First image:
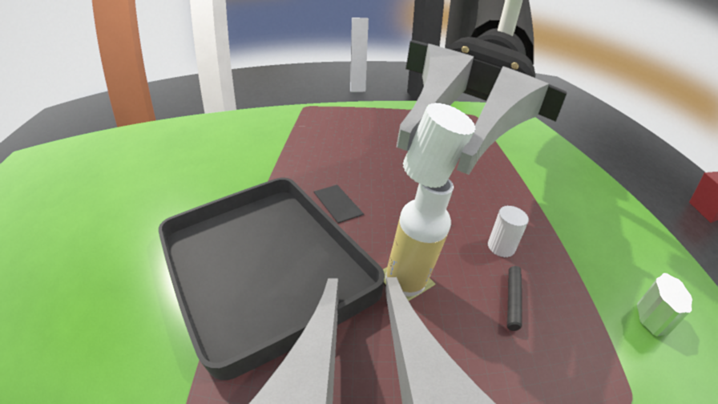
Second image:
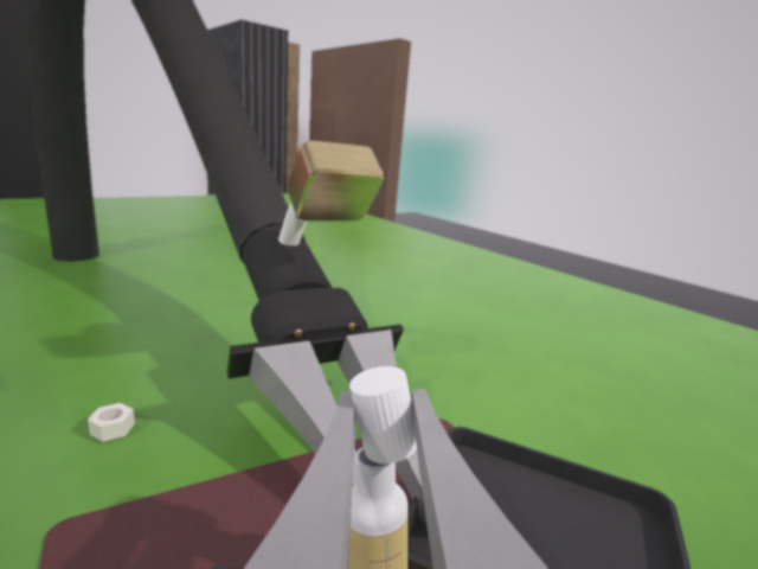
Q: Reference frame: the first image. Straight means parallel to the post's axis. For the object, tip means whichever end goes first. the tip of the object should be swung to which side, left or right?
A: right

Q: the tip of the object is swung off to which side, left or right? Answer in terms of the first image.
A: left

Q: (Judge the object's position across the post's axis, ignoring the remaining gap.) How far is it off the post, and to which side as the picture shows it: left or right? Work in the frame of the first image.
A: 6 mm to the left

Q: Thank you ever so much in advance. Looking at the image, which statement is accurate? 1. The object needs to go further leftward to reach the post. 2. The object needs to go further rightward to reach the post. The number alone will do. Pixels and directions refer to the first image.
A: 2

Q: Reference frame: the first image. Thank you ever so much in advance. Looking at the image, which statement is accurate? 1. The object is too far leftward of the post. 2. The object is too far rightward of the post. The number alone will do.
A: 1
